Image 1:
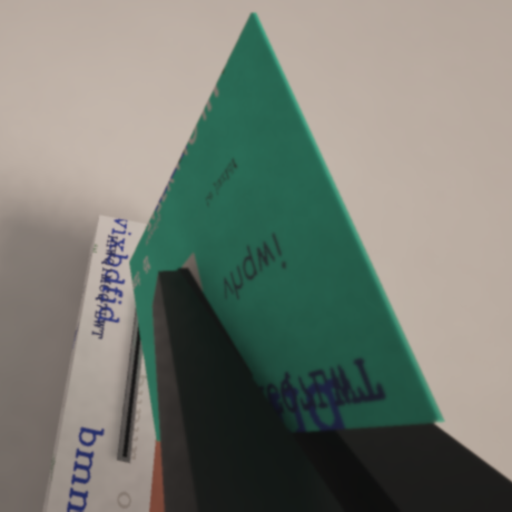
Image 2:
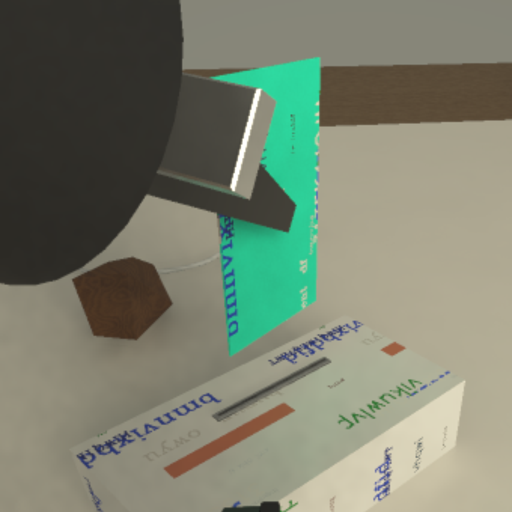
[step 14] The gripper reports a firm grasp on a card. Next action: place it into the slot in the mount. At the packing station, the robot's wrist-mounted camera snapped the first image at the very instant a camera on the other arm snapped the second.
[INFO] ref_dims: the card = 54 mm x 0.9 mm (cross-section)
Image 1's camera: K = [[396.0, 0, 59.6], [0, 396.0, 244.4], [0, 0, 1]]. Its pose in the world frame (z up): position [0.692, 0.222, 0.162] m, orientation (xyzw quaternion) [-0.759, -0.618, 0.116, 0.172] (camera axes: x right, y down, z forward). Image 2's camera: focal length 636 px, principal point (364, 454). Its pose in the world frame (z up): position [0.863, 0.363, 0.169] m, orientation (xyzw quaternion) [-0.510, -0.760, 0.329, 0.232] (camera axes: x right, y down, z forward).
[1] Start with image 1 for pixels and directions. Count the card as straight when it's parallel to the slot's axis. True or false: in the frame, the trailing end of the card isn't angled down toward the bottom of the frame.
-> True

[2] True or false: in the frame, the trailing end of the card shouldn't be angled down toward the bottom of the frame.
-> False

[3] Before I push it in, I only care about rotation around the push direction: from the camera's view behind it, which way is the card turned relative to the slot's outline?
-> Counterclockwise

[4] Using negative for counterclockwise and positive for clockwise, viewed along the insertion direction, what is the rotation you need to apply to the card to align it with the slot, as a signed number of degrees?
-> +15°

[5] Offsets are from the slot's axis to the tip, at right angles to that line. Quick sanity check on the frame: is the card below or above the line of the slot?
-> Above

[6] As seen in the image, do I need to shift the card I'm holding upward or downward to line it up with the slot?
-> downward
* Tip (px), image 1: (142, 342)
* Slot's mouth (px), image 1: (134, 371)
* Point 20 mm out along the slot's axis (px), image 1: (148, 364)
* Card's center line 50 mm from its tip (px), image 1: (203, 280)
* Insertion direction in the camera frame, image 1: [-0.04, 0.40, 0.91]
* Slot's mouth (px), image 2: (274, 385)
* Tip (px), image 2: (275, 326)
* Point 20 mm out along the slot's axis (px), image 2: (270, 342)
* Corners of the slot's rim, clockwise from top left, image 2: (218, 413), (322, 359), (325, 360), (221, 415)
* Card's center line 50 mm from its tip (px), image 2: (271, 192)
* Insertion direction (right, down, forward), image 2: [-0.02, 0.74, 0.68]
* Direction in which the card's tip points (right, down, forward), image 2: [-0.06, 0.76, 0.64]
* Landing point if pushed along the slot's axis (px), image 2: (280, 376)
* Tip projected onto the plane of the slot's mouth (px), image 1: (127, 354)
